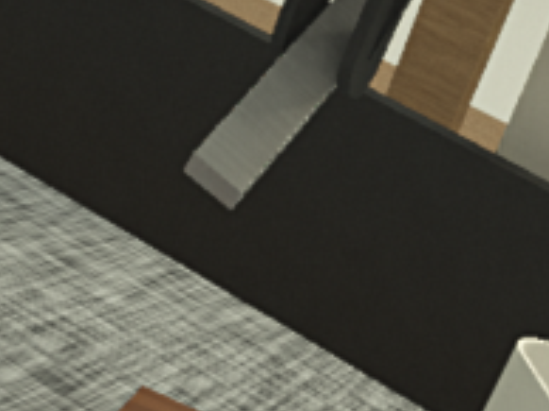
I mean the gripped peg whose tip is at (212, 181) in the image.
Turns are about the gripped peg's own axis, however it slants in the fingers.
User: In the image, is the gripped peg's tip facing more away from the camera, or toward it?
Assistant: toward
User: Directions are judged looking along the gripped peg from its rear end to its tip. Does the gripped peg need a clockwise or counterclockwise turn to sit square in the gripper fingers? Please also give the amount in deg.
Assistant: clockwise, 21°
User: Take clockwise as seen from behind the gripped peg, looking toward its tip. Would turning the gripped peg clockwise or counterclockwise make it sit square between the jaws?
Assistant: clockwise
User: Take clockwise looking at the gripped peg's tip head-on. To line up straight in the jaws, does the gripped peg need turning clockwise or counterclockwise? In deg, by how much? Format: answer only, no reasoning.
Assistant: counterclockwise, 21°
